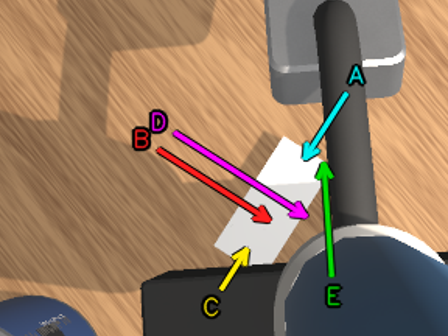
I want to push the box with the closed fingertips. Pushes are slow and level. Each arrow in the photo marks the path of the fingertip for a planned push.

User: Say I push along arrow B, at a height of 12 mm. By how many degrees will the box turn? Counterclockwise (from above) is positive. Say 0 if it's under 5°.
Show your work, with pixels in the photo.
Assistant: The push goes from (159, 150) to (268, 219).
In the photo, it goes mostly right.
The center of mass is at (273, 206).
The push's line passes below the center of mass.
Pushing right, below the center of mass, turns it counterclockwise.
Answer: 37
